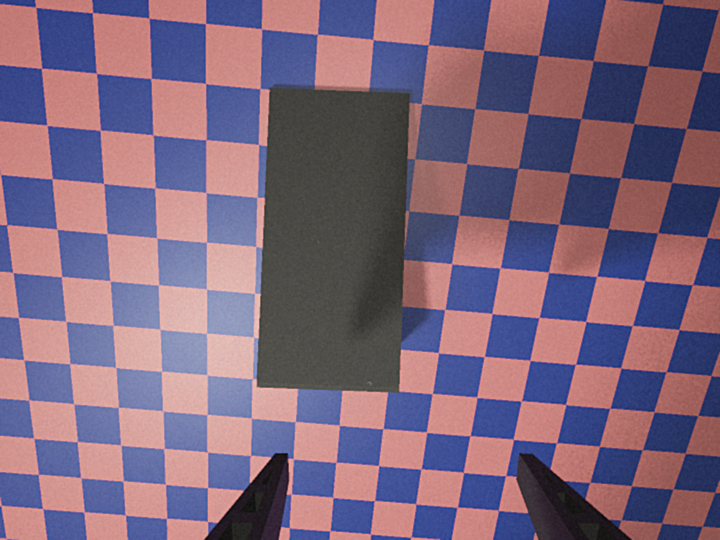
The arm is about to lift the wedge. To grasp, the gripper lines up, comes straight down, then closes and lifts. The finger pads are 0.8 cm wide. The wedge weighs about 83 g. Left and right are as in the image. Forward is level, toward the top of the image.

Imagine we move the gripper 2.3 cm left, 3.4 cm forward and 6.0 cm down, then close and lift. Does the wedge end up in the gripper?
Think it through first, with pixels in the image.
Open fingertips: (248, 275) and (409, 274)
Their height above the table: 1.5 cm
Way in: clear.
The fingers overlap it by 1.0 cm from their tips.
Width at the pads: 4.9 cm
Once gripped, the pads press on it head-on.
Weight: about 83 g
Center of mass: (334, 272), 0.0 cm horizontally from the middle of where it's gripped
The pads can hold that.
Answer: Yes

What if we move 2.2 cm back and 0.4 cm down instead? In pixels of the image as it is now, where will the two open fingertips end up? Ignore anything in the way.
(294, 522) and (505, 523)

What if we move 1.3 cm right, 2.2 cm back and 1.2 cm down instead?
(342, 501) and (541, 501)
